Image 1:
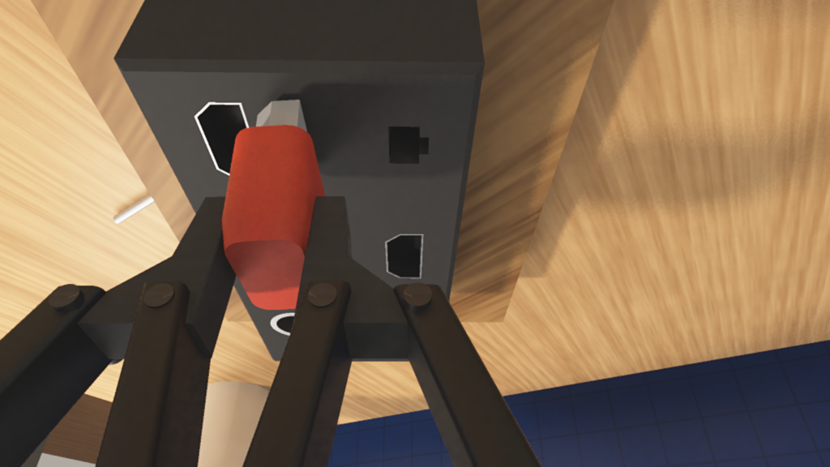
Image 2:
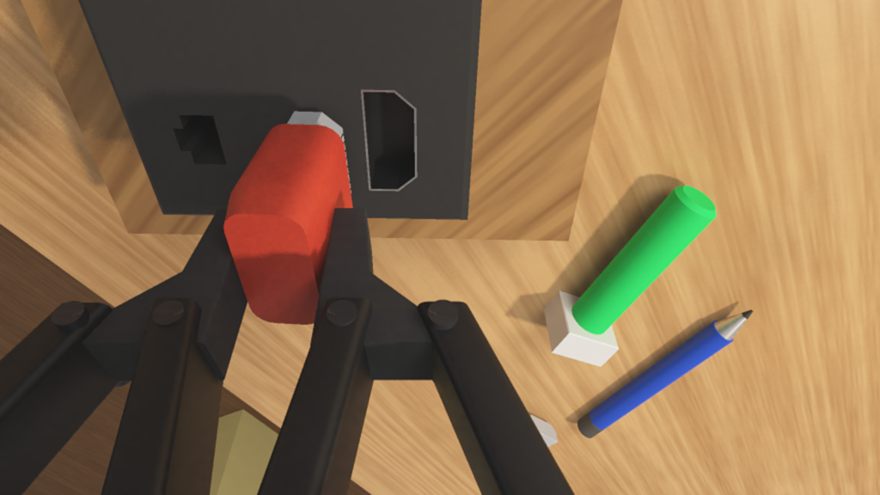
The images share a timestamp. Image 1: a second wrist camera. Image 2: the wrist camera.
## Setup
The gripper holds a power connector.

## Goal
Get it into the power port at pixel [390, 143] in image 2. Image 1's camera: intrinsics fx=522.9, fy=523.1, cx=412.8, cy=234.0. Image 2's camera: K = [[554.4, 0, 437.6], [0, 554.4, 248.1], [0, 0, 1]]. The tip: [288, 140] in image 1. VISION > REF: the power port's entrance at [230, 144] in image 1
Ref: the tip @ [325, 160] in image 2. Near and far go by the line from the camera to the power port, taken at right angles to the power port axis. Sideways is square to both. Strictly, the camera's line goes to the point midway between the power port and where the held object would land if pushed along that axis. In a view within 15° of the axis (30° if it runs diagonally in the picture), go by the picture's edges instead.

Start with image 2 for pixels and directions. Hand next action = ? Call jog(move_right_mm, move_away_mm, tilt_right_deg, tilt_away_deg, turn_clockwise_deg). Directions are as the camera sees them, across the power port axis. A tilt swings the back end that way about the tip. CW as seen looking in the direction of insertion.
jog(13.1, -7.0, 4, 0, 1)

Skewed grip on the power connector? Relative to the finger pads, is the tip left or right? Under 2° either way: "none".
right
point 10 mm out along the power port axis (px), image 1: [221, 175]
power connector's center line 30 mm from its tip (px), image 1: [278, 248]
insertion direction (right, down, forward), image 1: [0.00, -0.81, 0.58]
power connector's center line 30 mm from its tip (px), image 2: [287, 248]
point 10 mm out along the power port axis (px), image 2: [387, 168]
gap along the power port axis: 1.9 mm
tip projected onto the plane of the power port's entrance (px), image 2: [326, 155]
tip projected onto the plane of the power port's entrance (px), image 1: [289, 134]
